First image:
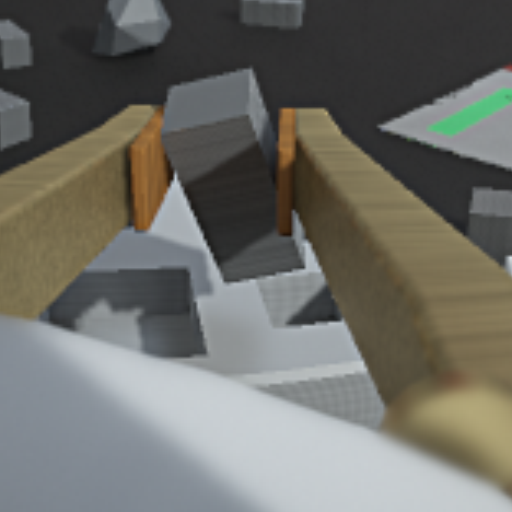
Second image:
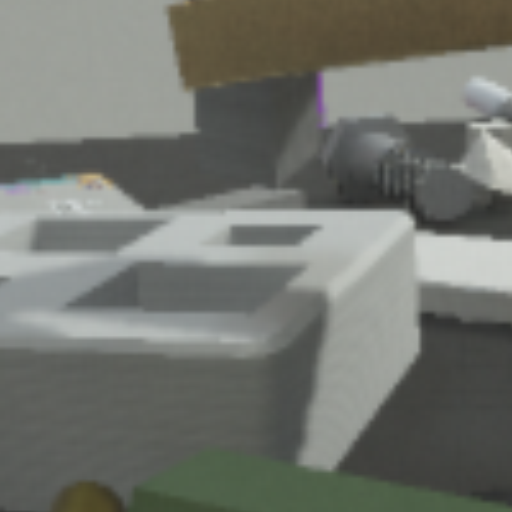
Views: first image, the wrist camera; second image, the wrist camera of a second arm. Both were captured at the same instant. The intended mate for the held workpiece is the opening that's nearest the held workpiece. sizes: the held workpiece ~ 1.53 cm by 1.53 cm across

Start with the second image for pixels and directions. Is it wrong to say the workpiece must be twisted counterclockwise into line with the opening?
No

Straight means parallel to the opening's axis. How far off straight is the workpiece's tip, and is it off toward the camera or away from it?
20°, away from the camera

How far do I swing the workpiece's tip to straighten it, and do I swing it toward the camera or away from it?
20°, toward the camera

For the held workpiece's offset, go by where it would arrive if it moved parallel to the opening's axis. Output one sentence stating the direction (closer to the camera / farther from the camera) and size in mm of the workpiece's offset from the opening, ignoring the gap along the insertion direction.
The workpiece is 10.6 mm closer to the camera.

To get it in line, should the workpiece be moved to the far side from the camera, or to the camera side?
To the far side from the camera, 10.6 mm.
